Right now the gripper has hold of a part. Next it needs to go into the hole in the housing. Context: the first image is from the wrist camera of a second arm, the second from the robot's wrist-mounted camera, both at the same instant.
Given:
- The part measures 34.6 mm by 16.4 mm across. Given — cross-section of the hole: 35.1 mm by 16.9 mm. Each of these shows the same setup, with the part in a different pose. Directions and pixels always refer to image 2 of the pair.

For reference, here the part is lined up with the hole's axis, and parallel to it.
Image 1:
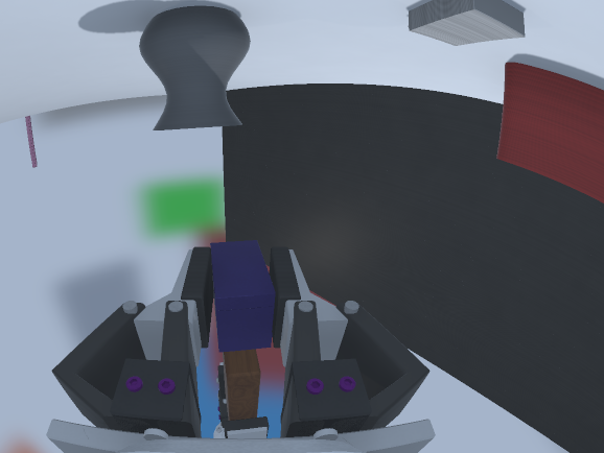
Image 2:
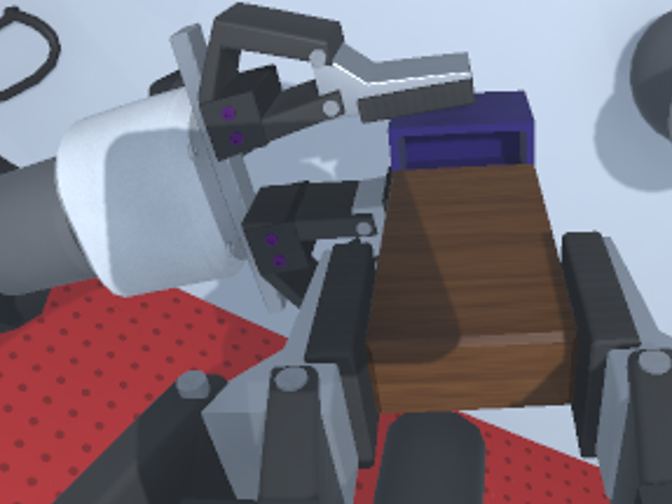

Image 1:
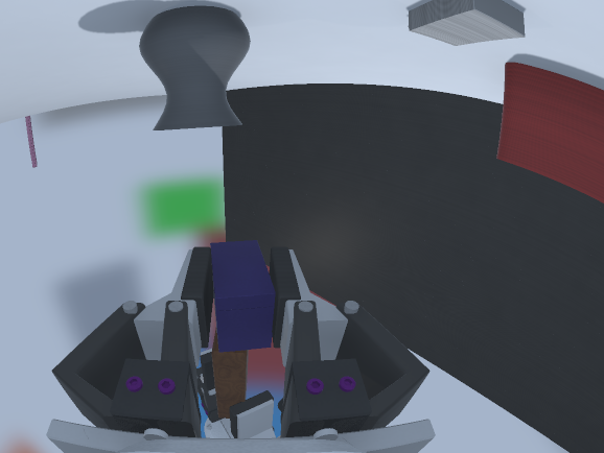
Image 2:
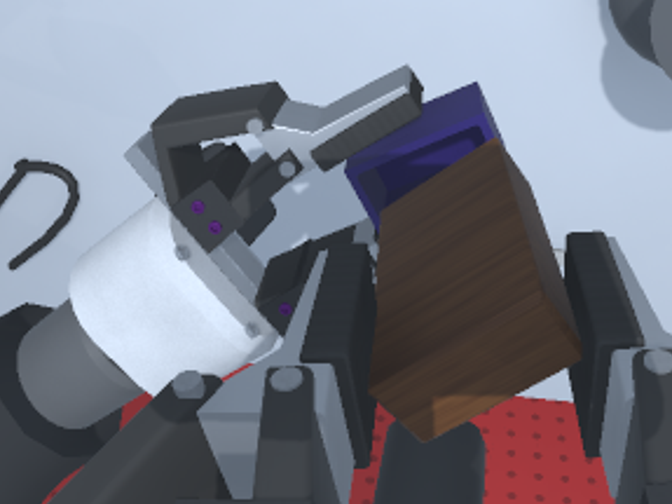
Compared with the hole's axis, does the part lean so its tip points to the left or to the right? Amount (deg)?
2° left
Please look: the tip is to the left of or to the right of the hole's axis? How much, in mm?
6.5 mm right
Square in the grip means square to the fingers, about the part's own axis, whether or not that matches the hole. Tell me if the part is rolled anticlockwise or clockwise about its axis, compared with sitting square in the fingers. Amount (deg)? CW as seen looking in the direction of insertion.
31° anticlockwise
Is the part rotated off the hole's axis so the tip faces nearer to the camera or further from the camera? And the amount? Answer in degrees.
0°
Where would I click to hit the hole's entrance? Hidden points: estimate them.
(429, 176)
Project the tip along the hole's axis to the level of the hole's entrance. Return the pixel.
(453, 177)

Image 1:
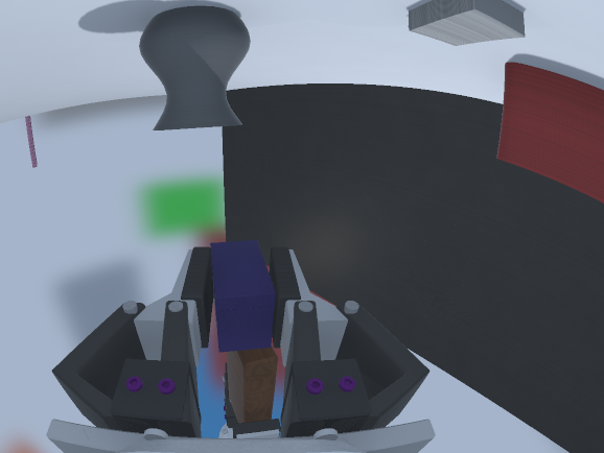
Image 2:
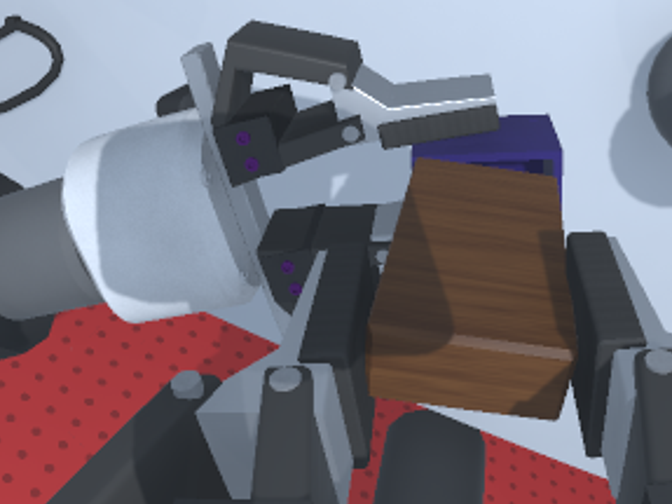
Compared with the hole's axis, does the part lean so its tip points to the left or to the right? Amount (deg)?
5° right
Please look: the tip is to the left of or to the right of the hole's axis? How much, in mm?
1.5 mm left
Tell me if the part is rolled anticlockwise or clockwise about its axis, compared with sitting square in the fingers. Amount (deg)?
10° clockwise
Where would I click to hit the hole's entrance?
(488, 190)
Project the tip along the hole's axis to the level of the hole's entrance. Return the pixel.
(480, 174)

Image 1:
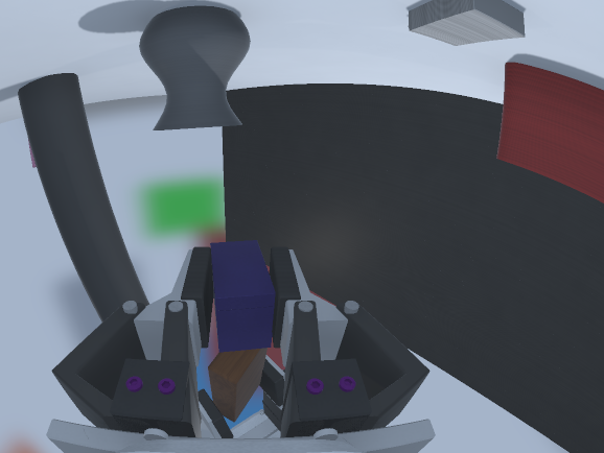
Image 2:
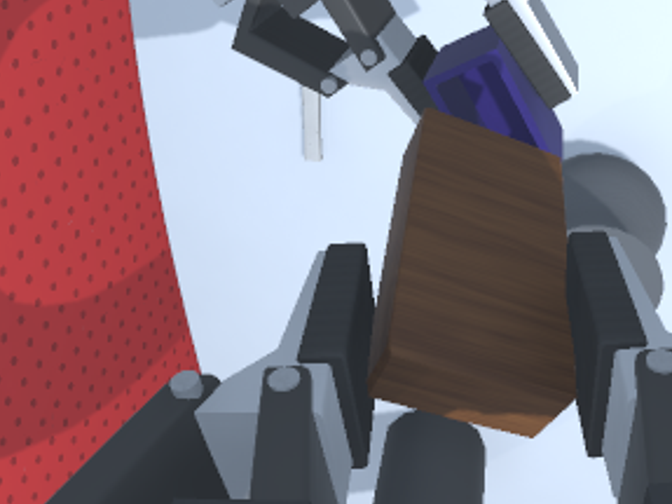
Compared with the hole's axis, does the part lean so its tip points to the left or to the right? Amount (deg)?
7° left
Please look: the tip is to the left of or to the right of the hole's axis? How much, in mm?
1.4 mm left
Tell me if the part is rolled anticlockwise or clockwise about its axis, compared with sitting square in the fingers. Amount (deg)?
25° clockwise
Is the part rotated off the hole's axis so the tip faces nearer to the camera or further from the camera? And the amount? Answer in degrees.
9° nearer
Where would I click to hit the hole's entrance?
(494, 128)
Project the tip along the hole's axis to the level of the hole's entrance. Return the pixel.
(490, 120)

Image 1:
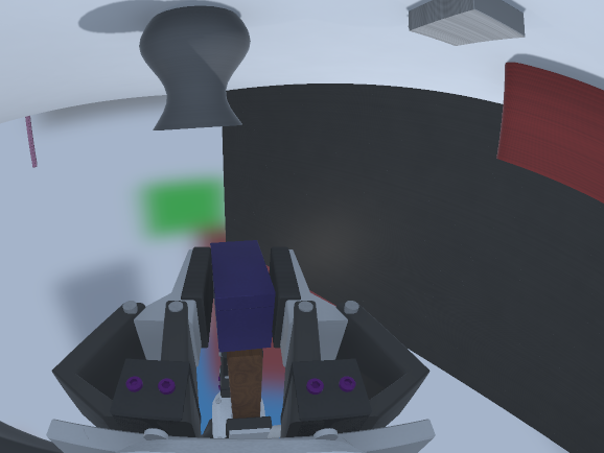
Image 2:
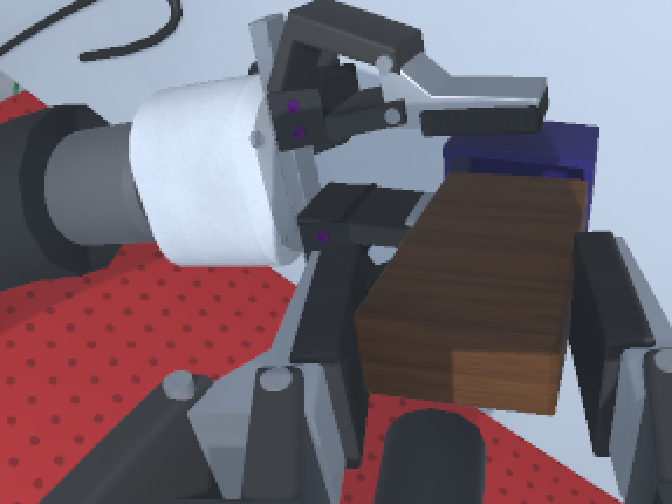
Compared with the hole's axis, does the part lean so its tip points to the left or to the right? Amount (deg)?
0°
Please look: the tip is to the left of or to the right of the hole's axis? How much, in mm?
1.5 mm right
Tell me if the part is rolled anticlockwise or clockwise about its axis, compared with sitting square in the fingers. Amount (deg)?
1° clockwise
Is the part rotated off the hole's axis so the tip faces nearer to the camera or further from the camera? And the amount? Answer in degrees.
1° further
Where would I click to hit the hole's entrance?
(516, 191)
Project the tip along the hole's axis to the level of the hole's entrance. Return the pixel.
(524, 186)

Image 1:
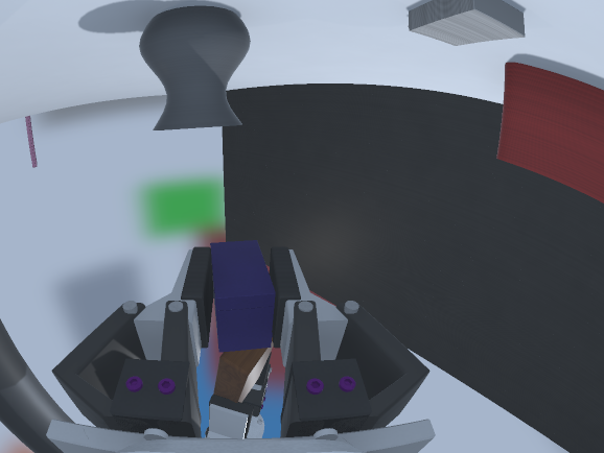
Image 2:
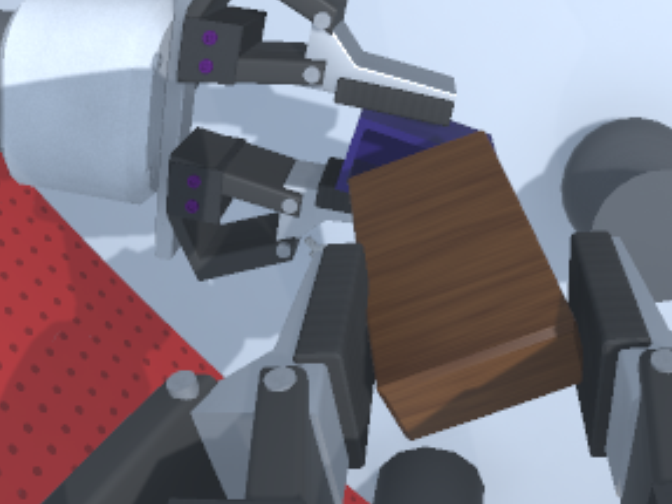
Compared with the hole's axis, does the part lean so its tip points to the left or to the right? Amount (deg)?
10° left
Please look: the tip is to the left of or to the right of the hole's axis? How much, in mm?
2.1 mm right
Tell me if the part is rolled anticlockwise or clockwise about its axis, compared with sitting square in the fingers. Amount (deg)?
13° anticlockwise
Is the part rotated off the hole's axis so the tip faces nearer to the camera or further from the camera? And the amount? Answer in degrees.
10° nearer
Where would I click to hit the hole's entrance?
(416, 176)
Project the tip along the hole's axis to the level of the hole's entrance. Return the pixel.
(425, 155)
